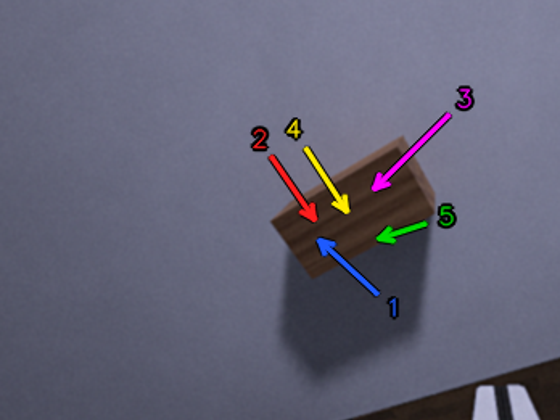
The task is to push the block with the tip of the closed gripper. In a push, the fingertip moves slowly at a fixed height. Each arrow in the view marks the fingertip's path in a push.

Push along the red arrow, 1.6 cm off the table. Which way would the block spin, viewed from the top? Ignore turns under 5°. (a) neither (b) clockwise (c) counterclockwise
c

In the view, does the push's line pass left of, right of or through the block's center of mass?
Left of it

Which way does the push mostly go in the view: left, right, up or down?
down

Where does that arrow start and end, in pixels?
From [271, 157] to [314, 219]
